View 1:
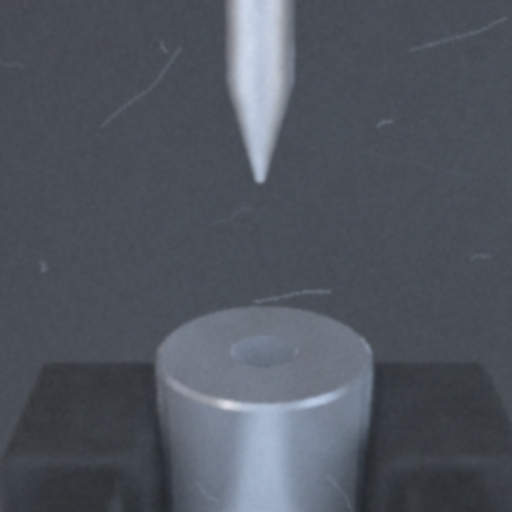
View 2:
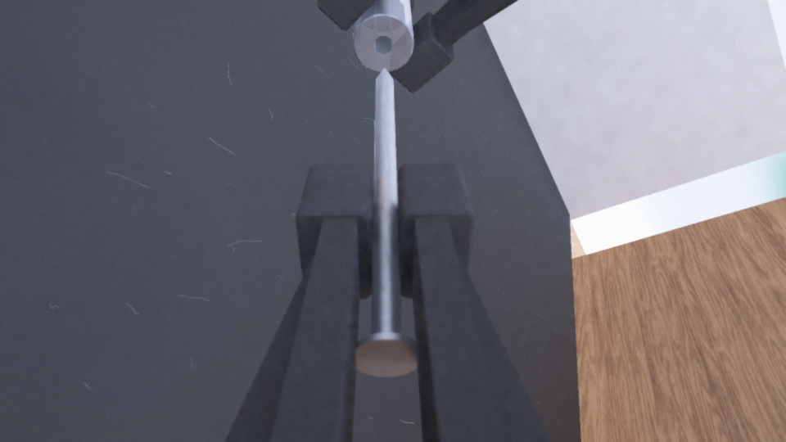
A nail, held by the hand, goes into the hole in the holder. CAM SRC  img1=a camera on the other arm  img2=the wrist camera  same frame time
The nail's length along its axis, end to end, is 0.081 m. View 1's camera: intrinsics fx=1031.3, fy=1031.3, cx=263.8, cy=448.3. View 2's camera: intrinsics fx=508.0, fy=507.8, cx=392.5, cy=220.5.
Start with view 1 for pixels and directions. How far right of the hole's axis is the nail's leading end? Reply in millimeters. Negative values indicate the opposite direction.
-0.3
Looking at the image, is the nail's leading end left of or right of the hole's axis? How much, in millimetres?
Left, 0.3 mm
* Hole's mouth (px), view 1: (264, 351)
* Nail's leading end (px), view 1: (260, 180)
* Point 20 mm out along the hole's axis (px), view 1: (264, 76)
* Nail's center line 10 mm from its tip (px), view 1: (260, 24)
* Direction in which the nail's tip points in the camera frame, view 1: [0.00, 0.84, 0.55]
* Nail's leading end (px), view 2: (384, 69)
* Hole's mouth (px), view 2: (383, 45)
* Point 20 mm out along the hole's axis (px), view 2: (383, 82)
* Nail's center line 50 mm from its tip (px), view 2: (385, 204)
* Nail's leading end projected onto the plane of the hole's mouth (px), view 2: (384, 45)
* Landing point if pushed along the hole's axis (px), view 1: (260, 351)
